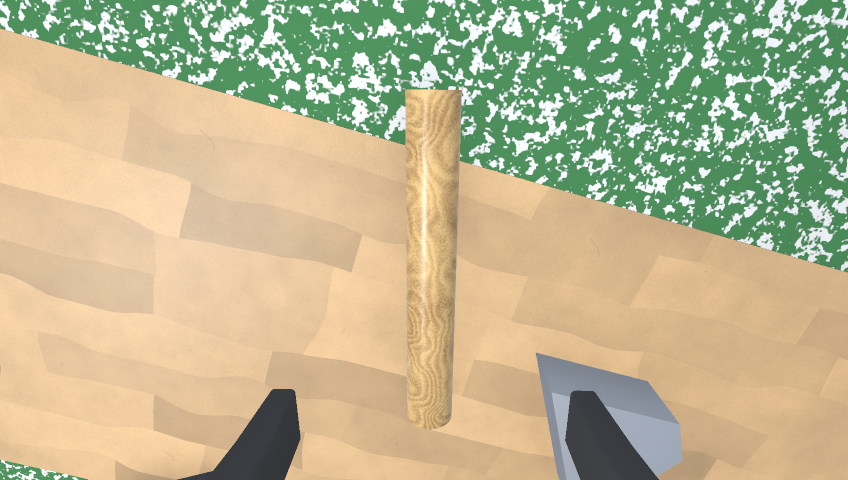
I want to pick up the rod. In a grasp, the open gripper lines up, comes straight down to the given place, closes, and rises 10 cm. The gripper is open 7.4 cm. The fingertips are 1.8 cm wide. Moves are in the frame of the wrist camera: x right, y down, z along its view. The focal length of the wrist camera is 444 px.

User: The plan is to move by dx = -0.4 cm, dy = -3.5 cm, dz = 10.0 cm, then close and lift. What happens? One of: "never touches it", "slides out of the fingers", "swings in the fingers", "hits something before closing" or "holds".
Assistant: holds

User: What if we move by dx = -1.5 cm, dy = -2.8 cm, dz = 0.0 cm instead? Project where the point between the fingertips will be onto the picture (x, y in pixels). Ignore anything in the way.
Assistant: (377, 313)

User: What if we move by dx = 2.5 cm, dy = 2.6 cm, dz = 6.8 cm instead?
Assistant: (487, 413)

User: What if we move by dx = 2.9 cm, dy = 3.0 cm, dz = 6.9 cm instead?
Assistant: (495, 423)

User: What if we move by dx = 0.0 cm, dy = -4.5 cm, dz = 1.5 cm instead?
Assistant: (431, 251)

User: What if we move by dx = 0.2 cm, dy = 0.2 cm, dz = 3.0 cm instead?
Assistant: (437, 386)
